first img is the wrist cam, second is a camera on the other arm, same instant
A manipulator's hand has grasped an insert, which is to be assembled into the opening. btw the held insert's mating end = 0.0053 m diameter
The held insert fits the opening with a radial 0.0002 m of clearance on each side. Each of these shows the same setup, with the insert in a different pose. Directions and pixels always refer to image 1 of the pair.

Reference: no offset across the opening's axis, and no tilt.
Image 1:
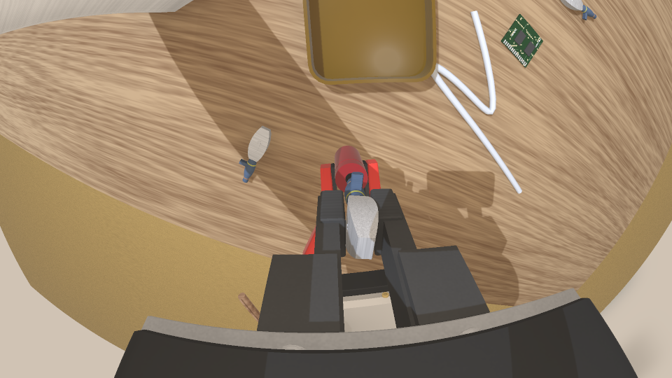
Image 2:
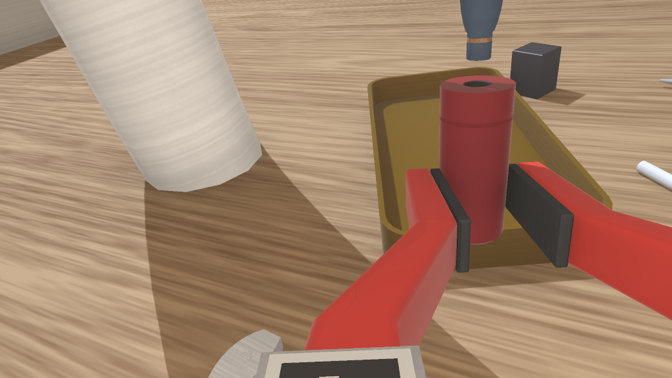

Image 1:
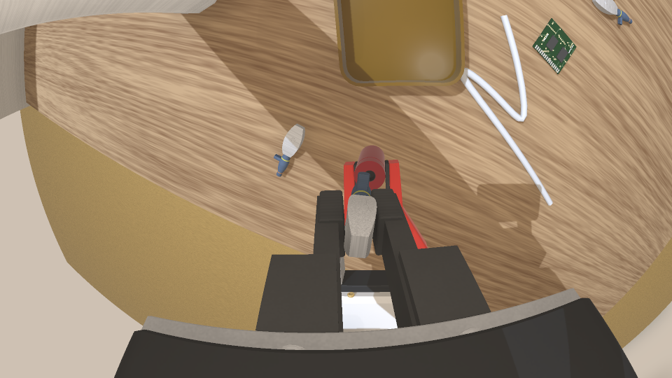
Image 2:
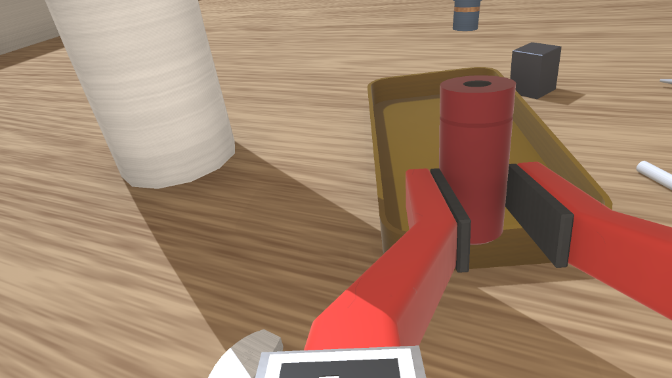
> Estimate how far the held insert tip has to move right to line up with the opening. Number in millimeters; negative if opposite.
+3.1
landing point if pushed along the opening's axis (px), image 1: (363, 175)
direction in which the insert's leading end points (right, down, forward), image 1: [0.09, -0.36, 0.93]
